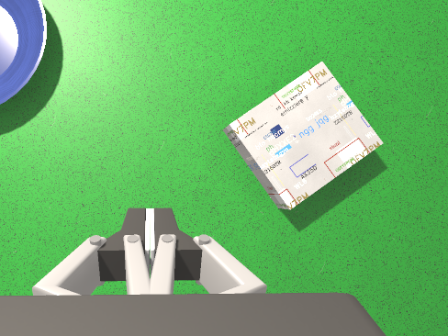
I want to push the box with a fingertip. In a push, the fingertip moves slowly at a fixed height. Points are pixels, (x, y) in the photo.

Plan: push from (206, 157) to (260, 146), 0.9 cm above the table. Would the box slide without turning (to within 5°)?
Yes
